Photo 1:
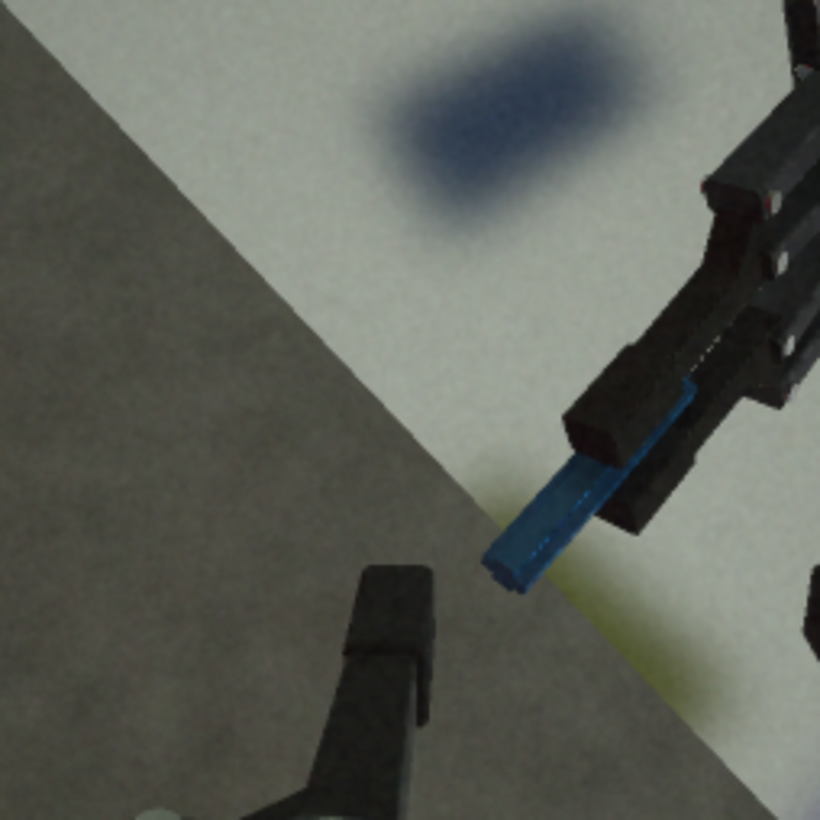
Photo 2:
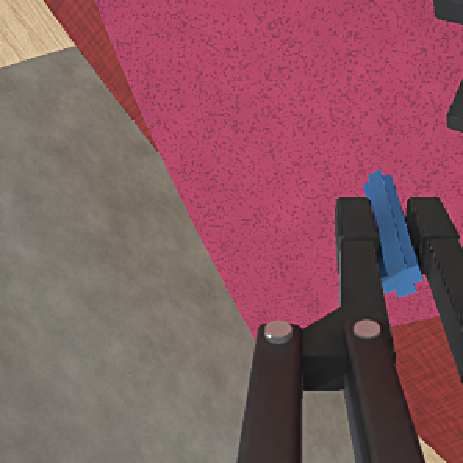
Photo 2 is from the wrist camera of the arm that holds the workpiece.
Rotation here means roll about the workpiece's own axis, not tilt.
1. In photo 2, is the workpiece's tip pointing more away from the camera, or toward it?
Away
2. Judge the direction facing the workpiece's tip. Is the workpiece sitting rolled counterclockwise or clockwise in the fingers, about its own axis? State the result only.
Clockwise
